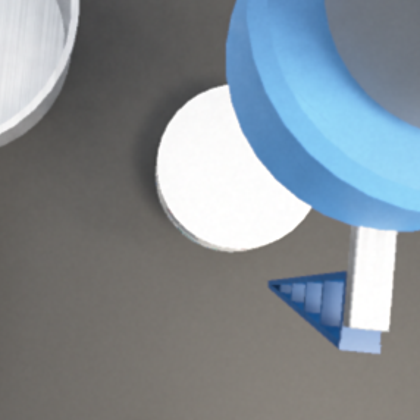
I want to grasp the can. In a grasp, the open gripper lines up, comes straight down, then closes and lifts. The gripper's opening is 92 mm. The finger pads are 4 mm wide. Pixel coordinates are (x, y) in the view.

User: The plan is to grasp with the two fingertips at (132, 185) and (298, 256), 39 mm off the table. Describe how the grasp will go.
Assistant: The fingers miss it, and close on air.
